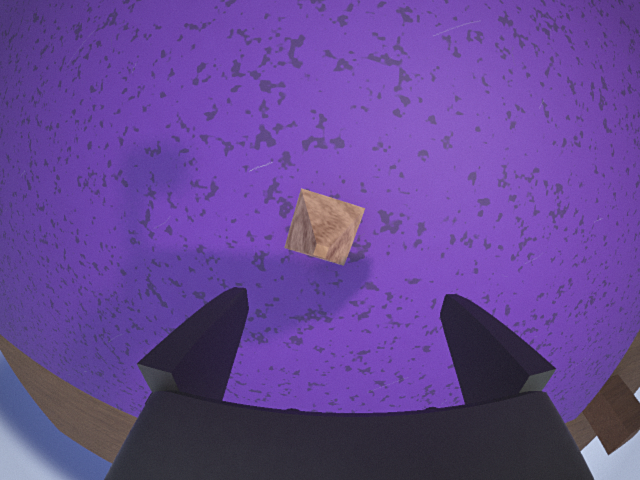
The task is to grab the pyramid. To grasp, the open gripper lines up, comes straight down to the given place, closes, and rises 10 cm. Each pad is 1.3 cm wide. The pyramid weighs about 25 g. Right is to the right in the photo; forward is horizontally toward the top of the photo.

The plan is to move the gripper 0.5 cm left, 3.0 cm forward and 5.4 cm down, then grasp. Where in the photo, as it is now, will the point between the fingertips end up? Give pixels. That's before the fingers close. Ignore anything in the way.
[338, 217]

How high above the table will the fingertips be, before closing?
2.7 cm

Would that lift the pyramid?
No.

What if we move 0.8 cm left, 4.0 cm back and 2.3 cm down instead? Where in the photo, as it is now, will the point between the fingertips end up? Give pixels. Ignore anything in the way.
[330, 333]

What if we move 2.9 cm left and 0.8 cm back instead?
[291, 315]

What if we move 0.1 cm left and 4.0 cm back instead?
[342, 359]

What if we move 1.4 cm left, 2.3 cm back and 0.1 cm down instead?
[319, 336]
